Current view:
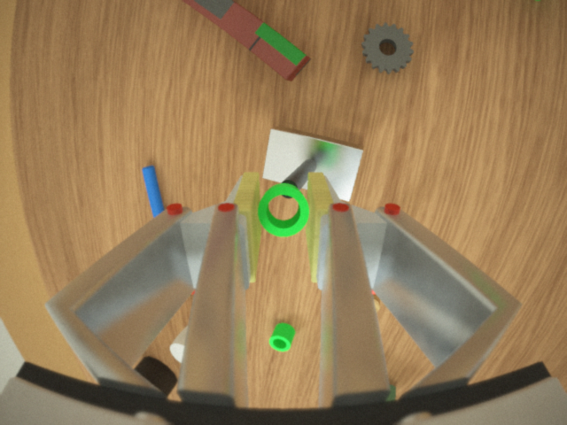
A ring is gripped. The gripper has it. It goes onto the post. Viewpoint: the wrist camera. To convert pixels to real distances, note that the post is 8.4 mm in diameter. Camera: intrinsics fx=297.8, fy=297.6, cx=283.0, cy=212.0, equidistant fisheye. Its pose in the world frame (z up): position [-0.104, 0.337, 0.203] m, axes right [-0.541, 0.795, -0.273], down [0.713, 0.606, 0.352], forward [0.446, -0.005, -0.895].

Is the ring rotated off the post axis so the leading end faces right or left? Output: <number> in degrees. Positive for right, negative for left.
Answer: -15
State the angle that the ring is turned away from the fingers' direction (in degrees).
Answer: 18
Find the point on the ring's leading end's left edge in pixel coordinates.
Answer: (261, 204)
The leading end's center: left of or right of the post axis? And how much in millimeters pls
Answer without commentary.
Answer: 0.1 mm left
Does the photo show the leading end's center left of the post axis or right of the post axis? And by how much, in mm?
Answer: 0.1 mm left
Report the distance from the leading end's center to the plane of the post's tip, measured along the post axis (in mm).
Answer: 7.2
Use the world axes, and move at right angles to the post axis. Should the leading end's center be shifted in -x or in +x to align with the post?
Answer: -x
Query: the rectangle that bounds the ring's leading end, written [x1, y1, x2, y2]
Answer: [261, 183, 305, 227]
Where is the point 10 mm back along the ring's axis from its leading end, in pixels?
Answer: (283, 209)
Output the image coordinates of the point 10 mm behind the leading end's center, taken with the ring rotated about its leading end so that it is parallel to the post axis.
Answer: (276, 214)
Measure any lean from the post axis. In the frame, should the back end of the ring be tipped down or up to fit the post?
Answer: down
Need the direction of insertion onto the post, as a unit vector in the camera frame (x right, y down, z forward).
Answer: [0.27, -0.35, 0.90]
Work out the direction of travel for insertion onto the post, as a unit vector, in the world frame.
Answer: [0.00, 0.00, -1.00]
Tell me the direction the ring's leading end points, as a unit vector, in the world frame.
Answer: [0.33, -0.10, -0.94]
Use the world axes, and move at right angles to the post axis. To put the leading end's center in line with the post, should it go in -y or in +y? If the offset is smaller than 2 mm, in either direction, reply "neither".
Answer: -y
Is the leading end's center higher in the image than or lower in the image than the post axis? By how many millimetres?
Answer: 4.8 mm lower
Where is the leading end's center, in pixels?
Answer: (283, 205)
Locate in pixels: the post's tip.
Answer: (288, 189)
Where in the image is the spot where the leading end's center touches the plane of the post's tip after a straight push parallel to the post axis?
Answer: (288, 199)
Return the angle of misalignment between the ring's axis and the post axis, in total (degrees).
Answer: 20
